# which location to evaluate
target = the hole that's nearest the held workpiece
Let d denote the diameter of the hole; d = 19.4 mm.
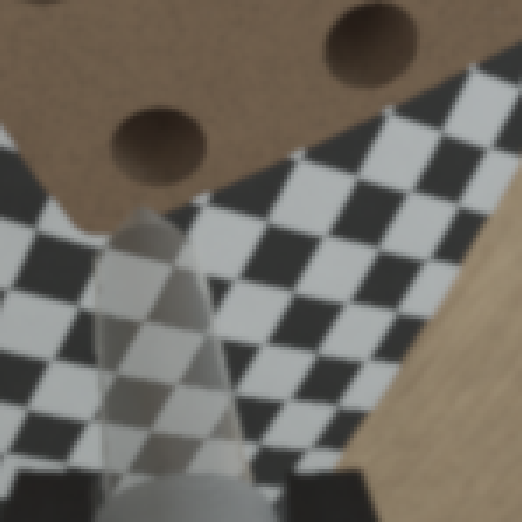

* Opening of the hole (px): (158, 147)
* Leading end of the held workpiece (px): (141, 217)
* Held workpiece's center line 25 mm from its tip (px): (151, 299)
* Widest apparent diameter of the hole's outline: 97 px
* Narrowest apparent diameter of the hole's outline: 80 px
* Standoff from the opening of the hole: 18.1 mm
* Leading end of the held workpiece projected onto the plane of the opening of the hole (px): (139, 162)
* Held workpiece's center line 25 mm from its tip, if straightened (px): (145, 310)
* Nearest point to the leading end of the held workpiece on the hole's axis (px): (162, 202)
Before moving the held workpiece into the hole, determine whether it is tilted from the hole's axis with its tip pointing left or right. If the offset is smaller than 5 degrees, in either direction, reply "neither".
neither
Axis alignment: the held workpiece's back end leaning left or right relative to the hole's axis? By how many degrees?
3 degrees right
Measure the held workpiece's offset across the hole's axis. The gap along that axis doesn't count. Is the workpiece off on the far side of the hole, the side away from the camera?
Yes
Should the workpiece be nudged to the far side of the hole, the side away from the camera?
No
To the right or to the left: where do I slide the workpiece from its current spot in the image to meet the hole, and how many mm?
To the right, 4.0 mm
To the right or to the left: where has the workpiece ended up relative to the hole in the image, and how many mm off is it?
To the left, 4.0 mm
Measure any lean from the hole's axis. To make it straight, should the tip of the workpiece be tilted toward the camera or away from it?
The tip should be tilted 5° toward the camera.
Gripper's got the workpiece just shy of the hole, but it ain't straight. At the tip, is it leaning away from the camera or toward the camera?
Away
